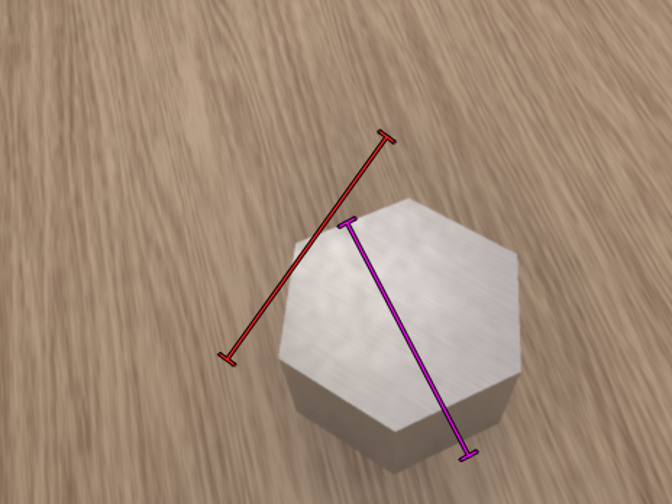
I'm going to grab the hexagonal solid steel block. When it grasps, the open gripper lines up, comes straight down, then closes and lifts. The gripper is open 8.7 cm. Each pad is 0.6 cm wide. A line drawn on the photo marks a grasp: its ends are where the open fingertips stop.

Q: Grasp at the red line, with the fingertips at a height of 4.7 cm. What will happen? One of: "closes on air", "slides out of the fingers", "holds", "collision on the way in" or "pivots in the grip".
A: closes on air
